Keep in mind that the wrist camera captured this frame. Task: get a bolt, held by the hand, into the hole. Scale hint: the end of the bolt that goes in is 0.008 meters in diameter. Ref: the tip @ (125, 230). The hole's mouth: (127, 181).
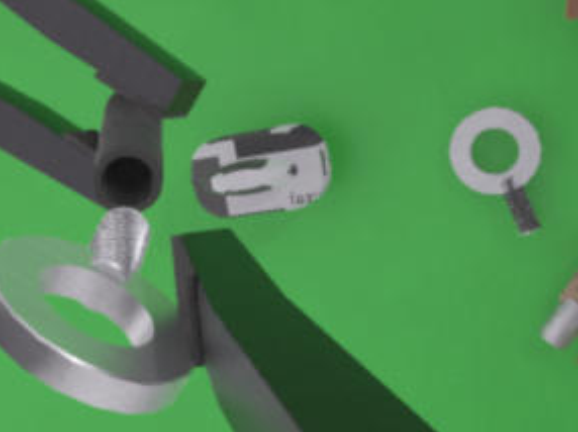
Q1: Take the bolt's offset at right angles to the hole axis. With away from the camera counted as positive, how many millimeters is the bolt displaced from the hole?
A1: 4 mm
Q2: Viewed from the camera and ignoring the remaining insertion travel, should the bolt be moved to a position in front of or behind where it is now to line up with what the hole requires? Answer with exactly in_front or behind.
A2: in_front
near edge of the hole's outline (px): (129, 156)
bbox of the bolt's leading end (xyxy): [99, 207, 150, 254]
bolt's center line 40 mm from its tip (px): (73, 355)
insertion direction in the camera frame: [0.05, -0.33, 0.94]
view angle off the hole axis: 17°
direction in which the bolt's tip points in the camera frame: [0.17, -0.37, 0.91]
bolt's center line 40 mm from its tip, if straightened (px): (115, 343)
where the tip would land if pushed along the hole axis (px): (126, 208)
